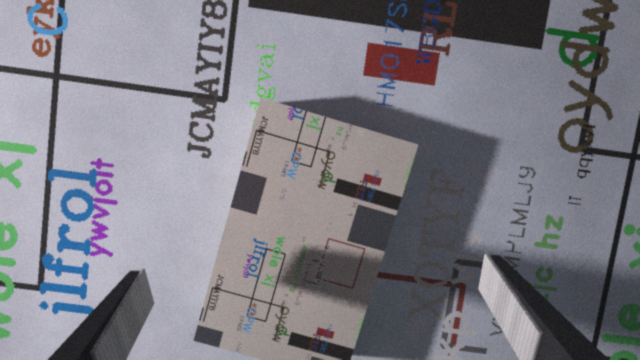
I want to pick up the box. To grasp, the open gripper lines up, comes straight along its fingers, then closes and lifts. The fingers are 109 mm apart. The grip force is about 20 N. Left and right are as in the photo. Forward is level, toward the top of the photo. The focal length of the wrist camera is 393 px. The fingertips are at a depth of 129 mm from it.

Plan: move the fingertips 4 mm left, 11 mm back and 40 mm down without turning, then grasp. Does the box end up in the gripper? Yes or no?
Yes

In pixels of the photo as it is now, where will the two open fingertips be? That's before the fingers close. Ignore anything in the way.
(180, 277) and (432, 266)

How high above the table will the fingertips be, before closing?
7 mm

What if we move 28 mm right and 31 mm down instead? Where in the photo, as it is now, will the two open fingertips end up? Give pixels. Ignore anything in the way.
(251, 258) and (517, 247)

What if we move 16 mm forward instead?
(147, 238) and (482, 224)

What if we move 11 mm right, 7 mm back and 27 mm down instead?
(207, 278) and (481, 266)

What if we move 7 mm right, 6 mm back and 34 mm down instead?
(202, 271) and (463, 260)

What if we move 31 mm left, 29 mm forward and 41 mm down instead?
(114, 186) and (371, 175)

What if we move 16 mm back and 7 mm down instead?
(160, 322) and (470, 308)
